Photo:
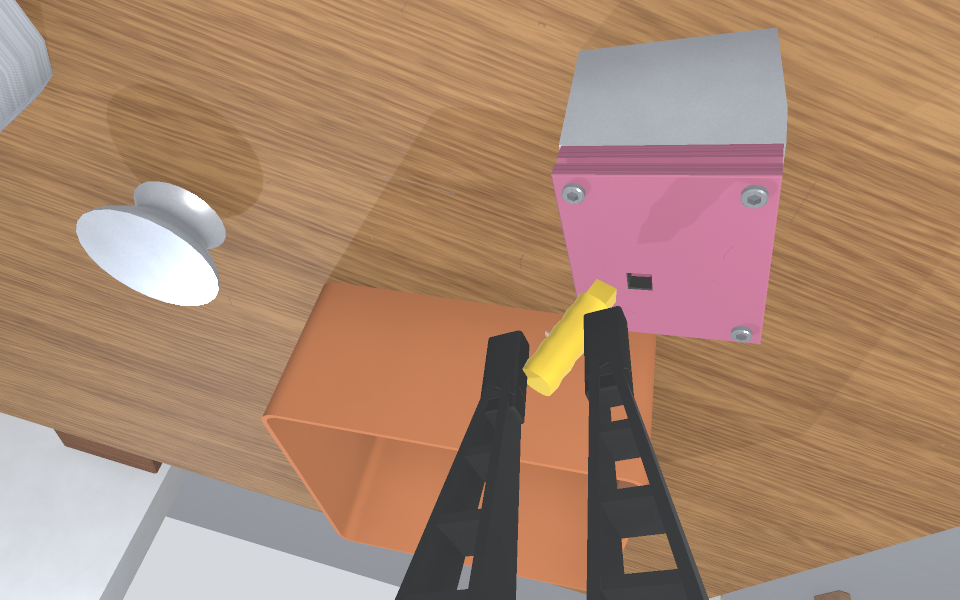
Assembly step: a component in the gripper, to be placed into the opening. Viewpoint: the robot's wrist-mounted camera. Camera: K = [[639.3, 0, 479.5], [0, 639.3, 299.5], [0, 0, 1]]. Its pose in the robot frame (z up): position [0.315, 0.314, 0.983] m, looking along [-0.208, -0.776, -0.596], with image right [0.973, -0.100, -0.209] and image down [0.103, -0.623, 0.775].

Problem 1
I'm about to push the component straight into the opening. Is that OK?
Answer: No. Tilt the component's tail end 20.5° to the right and 6.1° nearer to the camera, pivoting on its tip. Roll it 8.7° anticlockwise, as seen from its tail end. Shift the component 8.5 mm to the right and 6.1 mm further from the camera. Then guide it straight in.
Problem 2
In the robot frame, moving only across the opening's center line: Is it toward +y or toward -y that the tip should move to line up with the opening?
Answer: -y
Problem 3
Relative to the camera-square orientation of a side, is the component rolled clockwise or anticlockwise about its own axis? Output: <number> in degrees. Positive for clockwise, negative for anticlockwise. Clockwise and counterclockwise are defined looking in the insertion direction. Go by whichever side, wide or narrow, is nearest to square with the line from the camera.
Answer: -18.7
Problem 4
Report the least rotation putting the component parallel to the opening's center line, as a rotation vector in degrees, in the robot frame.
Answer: [-4, 21, 0]
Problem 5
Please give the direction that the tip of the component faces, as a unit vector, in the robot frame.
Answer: [0.44, 0.09, -0.89]
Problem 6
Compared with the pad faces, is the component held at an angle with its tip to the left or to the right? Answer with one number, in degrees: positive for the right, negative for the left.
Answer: 36.1
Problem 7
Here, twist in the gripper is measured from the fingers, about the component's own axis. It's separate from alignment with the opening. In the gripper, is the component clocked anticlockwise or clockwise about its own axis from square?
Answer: clockwise
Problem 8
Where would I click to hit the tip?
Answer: (606, 289)
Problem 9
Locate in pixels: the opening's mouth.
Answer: (639, 281)
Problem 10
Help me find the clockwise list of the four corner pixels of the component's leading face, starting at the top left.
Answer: (597, 278), (617, 288), (616, 301), (596, 291)
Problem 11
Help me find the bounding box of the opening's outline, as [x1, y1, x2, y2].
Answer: [627, 273, 651, 289]
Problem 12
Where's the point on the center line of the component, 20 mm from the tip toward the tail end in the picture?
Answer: (567, 341)
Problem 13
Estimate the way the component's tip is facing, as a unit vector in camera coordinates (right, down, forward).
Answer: [0.61, -0.70, 0.37]
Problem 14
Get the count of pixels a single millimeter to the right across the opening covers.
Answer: 3.5
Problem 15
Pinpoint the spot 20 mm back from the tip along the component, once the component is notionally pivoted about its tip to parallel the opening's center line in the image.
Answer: (592, 347)
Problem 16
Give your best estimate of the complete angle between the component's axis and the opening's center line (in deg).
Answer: 21.4
